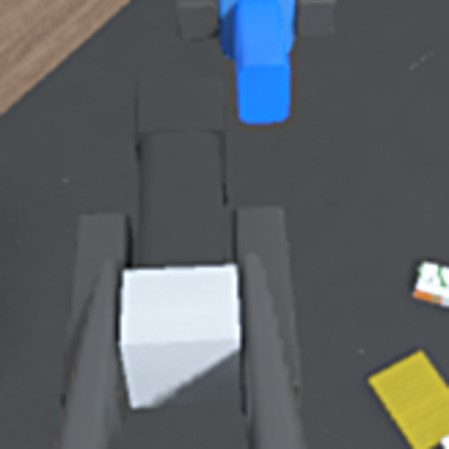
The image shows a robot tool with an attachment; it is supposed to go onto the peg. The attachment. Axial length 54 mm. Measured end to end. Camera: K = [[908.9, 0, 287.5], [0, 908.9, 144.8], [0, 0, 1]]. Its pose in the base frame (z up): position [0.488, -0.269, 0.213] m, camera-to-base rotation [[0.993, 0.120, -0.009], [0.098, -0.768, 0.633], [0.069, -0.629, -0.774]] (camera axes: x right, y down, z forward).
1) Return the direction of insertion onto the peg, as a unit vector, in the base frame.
[-0.18, 0.98, -0.12]
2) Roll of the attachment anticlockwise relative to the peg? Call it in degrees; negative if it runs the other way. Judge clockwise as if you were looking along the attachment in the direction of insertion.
0.0
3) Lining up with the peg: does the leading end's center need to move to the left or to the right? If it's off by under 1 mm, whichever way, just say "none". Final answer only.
Right
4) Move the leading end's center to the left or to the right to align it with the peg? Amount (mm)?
16 mm right
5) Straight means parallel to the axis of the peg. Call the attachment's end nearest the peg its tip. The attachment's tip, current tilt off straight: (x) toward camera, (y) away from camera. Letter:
x
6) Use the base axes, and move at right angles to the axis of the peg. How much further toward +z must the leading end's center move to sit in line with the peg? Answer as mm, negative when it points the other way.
-1
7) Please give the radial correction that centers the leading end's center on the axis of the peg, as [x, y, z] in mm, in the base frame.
[15.7, 2.8, -0.7]
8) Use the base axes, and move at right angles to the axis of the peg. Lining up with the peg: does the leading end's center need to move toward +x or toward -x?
+x
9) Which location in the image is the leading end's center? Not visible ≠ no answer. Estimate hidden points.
(182, 117)
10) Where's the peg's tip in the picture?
(264, 94)
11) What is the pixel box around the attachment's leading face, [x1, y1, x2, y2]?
[135, 75, 224, 155]
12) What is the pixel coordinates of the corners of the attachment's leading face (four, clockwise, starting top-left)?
(135, 77), (222, 75), (224, 153), (144, 155)
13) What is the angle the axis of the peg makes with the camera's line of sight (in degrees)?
41.4
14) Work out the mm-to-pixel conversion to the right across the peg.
5.1
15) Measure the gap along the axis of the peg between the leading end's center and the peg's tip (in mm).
7
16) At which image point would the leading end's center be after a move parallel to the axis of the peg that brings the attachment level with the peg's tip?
(181, 93)
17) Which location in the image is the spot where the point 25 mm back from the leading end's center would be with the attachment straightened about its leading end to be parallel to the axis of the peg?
(183, 218)
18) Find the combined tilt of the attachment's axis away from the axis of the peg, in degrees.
2.2
